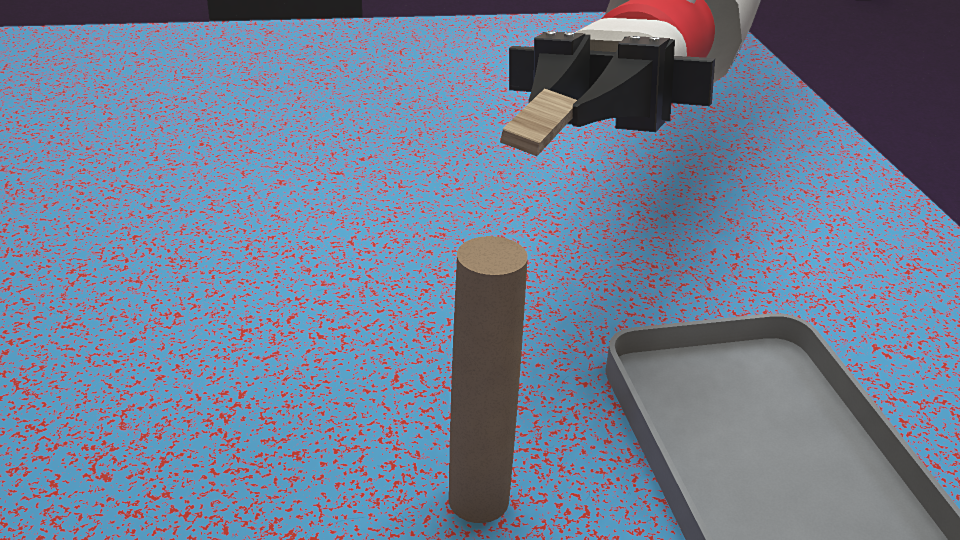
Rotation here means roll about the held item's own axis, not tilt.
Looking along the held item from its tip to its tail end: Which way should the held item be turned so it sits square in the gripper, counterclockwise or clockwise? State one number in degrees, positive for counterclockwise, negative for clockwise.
15
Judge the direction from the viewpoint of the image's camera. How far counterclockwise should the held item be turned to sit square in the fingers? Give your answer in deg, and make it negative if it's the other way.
15
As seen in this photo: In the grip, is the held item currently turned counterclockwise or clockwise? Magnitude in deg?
15 degrees clockwise
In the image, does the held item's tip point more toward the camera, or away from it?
Toward
